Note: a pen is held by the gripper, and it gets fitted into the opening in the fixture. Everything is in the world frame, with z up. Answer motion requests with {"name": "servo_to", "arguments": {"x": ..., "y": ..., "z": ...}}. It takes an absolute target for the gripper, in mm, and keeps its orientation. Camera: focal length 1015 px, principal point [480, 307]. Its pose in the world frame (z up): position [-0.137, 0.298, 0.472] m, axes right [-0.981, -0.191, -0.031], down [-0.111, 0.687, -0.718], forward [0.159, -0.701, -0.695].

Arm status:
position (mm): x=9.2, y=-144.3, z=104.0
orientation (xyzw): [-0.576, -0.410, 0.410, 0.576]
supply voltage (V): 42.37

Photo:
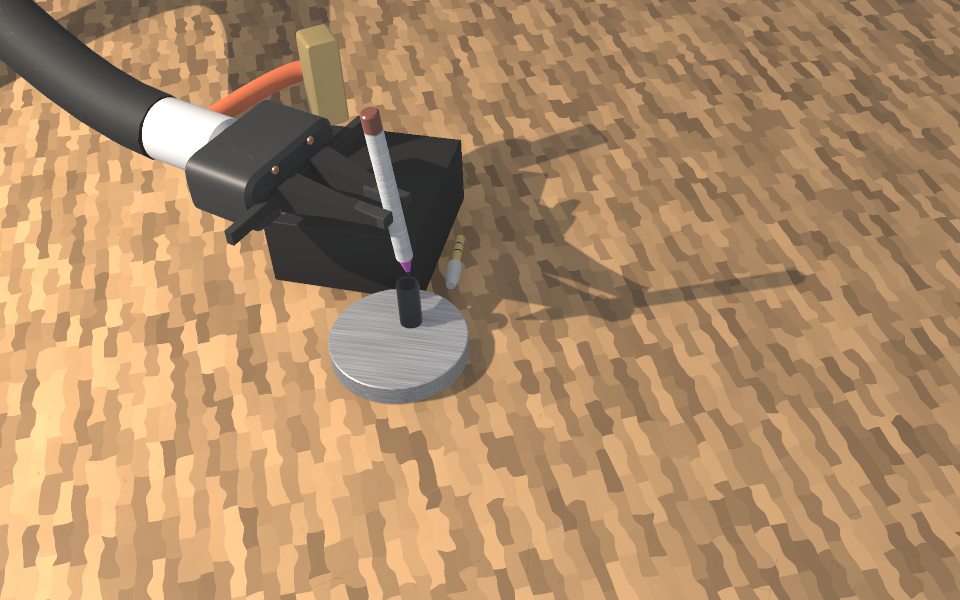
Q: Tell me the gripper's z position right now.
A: 104.0

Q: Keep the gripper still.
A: {"name": "servo_to", "arguments": {"x": 9.2, "y": -144.3, "z": 104.0}}

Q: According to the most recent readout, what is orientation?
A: [-0.576, -0.410, 0.410, 0.576]

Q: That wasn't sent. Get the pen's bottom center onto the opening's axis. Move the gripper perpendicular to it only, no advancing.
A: {"name": "servo_to", "arguments": {"x": 11.2, "y": -145.2, "z": 104.0}}
